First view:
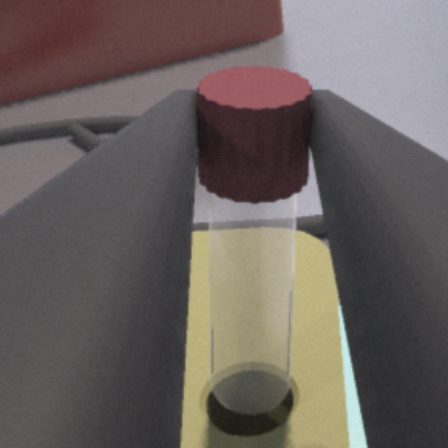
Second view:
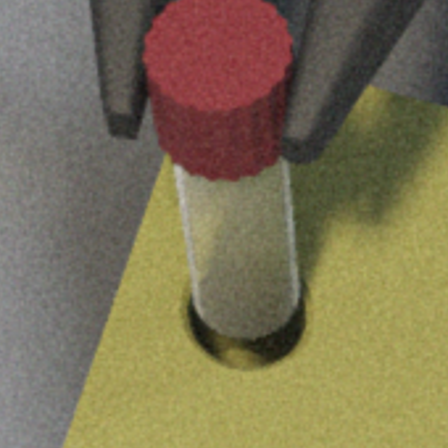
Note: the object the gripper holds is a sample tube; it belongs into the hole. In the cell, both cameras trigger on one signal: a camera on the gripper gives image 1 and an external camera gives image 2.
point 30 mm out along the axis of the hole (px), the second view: (268, 142)
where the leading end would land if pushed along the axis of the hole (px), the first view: (251, 399)
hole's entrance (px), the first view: (249, 397)
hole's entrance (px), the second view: (247, 310)
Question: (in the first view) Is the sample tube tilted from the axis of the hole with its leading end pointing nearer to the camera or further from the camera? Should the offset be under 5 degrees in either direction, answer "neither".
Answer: neither
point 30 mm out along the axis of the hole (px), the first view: (222, 199)
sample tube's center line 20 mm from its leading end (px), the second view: (233, 185)
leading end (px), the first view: (249, 388)
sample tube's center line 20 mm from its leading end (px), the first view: (251, 256)
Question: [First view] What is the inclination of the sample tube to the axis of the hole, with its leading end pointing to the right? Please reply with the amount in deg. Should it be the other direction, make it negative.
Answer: -7
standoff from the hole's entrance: 1.9 mm
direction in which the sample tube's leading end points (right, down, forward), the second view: [0.10, 0.66, 0.75]
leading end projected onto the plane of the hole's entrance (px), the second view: (245, 305)
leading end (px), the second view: (246, 296)
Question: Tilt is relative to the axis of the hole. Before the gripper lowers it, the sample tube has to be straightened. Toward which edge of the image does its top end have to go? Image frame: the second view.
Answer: Right
